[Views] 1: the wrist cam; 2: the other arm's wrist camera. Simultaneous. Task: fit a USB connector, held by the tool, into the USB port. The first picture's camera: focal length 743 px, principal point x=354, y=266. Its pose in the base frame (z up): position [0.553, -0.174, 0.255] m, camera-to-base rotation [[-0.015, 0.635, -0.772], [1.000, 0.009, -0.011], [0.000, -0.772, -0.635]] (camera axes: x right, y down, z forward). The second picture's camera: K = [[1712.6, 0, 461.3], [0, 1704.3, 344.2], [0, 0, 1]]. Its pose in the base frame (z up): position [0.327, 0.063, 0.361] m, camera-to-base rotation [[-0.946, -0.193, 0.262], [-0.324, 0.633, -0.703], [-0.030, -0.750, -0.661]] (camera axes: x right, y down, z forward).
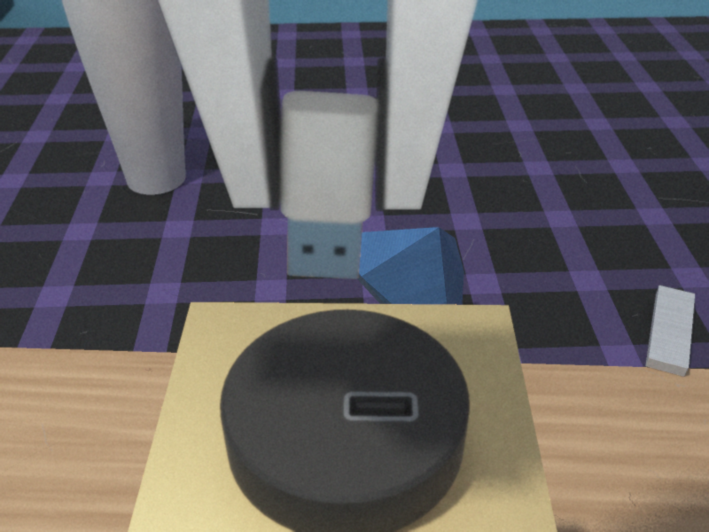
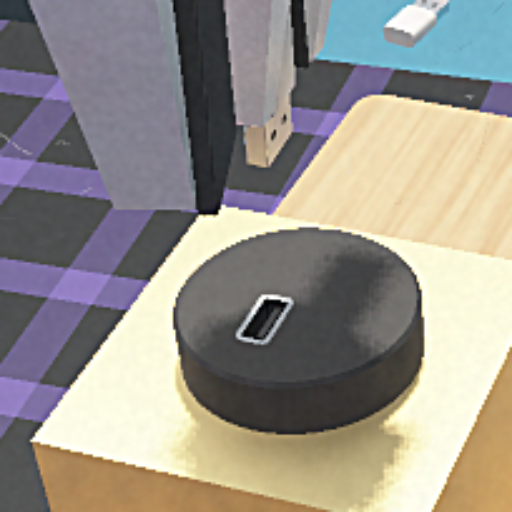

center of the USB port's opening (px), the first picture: x=380, y=406
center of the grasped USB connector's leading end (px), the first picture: x=323, y=270
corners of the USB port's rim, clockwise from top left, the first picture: x=349, y=395, x=411, y=396, x=413, y=417, x=348, y=416
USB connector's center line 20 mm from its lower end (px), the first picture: x=327, y=166
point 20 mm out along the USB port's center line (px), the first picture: x=383, y=335
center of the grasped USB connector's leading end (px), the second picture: x=269, y=147
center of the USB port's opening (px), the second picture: x=264, y=319
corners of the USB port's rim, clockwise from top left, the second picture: x=265, y=297, x=289, y=302, x=263, y=341, x=239, y=336
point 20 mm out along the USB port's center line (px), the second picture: x=253, y=241
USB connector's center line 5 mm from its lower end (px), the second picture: x=268, y=127
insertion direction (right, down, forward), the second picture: [0.03, 0.75, 0.66]
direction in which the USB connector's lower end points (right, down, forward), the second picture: [-0.02, 0.70, 0.72]
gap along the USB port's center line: 35 mm
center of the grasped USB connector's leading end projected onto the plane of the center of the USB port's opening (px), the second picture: x=287, y=287
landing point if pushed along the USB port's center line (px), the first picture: x=328, y=404
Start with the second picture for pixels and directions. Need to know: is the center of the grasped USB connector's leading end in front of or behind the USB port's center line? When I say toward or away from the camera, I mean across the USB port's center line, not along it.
behind
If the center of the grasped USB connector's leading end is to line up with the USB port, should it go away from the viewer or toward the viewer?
toward
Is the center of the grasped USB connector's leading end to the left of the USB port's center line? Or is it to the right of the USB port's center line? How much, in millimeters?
5 mm right
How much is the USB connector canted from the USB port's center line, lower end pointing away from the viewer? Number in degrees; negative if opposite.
4.8
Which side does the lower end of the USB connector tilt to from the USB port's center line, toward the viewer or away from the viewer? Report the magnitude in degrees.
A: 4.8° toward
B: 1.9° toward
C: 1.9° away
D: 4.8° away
D
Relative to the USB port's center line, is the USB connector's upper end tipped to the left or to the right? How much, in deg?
2.0° right
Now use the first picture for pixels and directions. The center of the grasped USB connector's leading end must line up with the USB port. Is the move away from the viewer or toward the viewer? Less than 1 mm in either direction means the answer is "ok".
ok
